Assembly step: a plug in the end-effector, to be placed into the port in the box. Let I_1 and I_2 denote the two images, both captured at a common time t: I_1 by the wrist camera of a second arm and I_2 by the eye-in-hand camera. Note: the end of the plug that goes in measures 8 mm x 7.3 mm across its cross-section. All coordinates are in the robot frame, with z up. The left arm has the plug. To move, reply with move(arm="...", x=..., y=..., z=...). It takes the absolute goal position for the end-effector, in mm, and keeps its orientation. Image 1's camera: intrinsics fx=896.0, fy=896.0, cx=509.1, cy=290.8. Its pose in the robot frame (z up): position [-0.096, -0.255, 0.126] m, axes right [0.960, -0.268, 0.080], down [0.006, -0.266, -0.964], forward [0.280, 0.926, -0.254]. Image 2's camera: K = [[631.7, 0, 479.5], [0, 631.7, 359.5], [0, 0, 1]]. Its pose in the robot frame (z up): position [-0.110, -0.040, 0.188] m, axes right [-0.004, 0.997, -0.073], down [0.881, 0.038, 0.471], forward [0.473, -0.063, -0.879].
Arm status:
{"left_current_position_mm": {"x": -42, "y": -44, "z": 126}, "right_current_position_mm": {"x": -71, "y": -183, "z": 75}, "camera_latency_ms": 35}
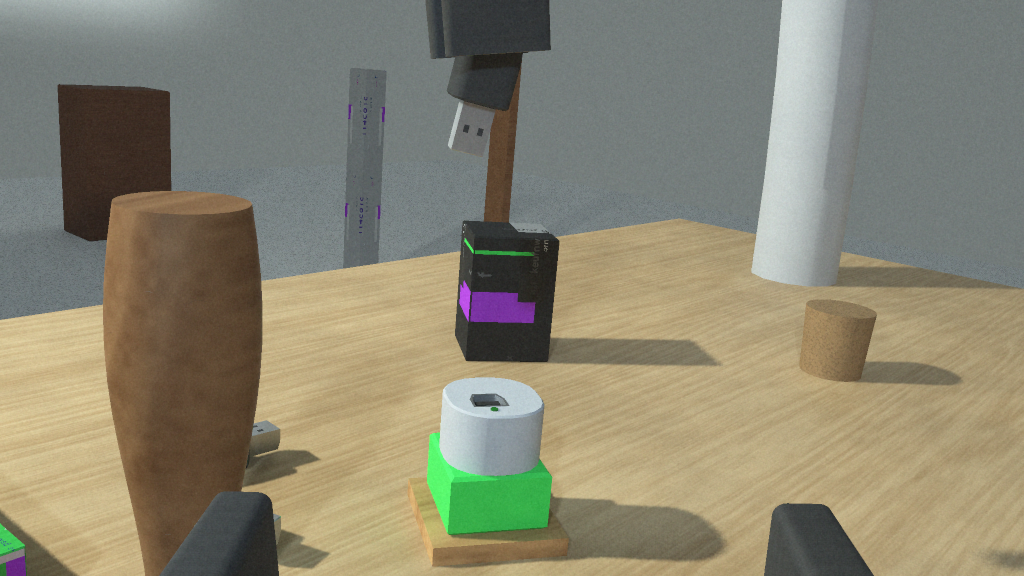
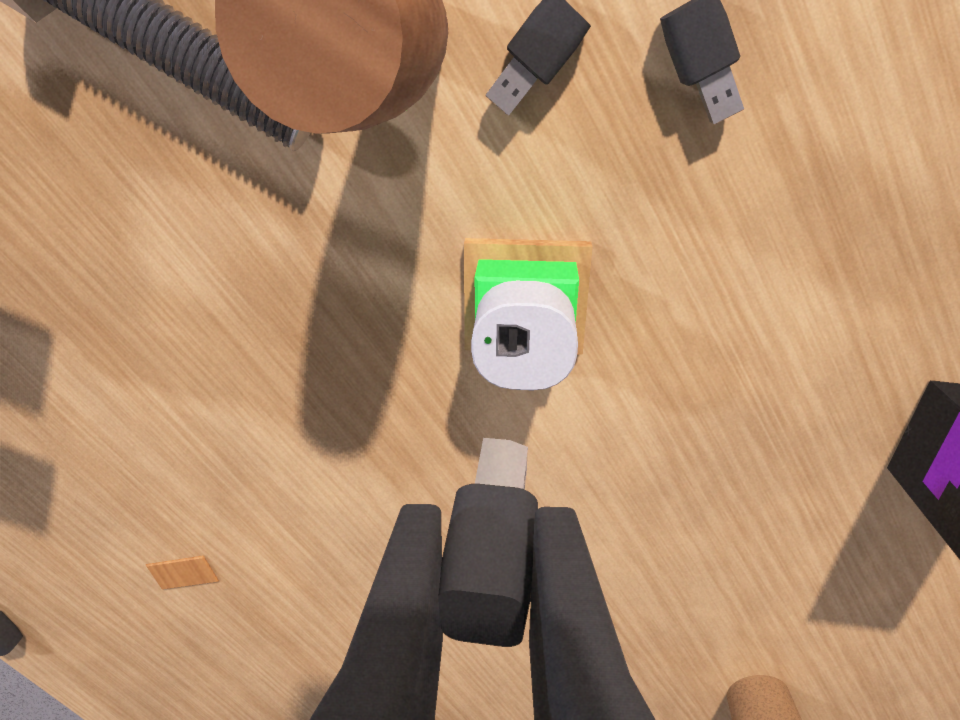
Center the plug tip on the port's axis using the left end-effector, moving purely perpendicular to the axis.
move(arm="left", x=-31, y=-44, z=126)

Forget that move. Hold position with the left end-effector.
move(arm="left", x=-42, y=-44, z=126)
